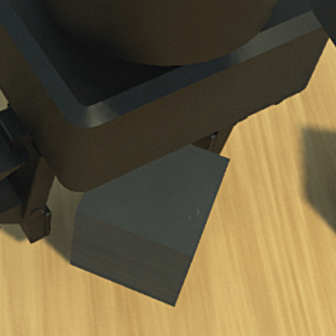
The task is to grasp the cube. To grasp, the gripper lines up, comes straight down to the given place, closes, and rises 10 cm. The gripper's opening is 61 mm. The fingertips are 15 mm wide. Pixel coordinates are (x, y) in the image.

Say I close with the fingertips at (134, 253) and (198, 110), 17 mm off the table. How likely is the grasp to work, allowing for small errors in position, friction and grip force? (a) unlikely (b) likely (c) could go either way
a
